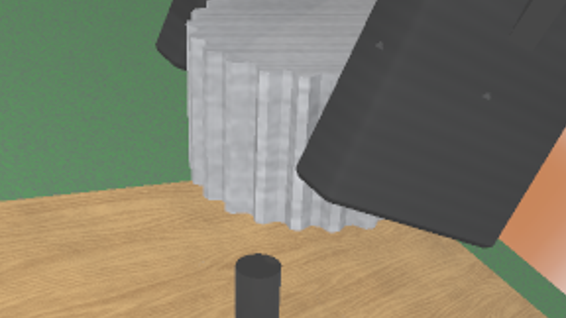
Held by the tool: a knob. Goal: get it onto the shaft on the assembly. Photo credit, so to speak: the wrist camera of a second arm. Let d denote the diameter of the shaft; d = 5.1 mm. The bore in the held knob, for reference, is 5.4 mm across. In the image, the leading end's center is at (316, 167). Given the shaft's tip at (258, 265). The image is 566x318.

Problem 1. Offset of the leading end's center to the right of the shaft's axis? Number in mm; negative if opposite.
5.6

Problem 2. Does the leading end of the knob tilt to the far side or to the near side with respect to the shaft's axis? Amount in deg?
0°

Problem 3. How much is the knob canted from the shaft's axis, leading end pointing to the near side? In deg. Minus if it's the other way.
0

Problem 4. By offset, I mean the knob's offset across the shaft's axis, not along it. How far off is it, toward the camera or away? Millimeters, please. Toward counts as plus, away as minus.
+0.8 mm

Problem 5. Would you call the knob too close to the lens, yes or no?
Yes
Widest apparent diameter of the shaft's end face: 46 px
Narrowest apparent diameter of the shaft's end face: 25 px
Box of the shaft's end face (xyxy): [235, 253, 281, 278]
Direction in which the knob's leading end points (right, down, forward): [-0.01, 0.76, 0.65]
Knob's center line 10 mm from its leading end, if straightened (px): (323, 70)
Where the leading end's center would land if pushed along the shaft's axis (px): (308, 272)
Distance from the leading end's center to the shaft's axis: 5.6 mm
